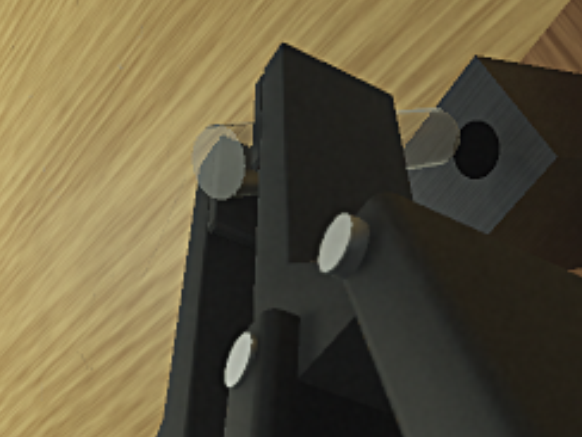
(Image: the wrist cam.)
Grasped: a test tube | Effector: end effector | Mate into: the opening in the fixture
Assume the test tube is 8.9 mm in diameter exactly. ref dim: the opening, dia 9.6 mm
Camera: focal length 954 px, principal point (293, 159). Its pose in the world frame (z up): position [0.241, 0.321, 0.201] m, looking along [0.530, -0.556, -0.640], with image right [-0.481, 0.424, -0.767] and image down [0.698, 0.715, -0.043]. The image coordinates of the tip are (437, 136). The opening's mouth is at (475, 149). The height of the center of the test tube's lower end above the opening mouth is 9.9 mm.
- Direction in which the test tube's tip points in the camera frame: [0.66, -0.08, 0.75]
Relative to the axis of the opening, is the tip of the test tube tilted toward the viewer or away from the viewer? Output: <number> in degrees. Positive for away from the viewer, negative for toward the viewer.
9
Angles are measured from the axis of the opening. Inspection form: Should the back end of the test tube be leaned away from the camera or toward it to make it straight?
The back end should be leaned 9° away from the camera.
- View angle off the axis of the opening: 39°
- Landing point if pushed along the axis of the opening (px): (478, 139)
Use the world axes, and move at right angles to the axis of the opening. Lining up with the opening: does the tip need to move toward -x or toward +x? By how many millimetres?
+x, 1 mm
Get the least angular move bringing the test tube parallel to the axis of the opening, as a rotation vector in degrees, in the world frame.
[11, 1, 0]
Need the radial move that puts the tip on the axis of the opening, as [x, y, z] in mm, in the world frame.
[1.4, 0.8, 0.0]
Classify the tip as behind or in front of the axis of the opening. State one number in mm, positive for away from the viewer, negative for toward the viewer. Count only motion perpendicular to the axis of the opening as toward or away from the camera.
0
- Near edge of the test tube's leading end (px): (459, 137)
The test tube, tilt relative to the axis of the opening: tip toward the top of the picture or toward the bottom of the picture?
Up
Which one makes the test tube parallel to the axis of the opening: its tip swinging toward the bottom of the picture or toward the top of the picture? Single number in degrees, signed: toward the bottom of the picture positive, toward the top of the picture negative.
6
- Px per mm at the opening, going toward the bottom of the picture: 6.2
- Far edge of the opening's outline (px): (453, 147)
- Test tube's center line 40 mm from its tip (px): (260, 157)
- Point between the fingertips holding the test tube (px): (293, 132)
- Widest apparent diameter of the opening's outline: 59 px
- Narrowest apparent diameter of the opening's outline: 46 px
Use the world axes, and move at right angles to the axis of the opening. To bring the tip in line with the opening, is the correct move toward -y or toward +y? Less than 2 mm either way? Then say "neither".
neither
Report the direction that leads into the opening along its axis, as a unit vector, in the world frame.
[0.00, 0.00, -1.00]
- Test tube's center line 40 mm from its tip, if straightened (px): (227, 117)
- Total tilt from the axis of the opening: 11°
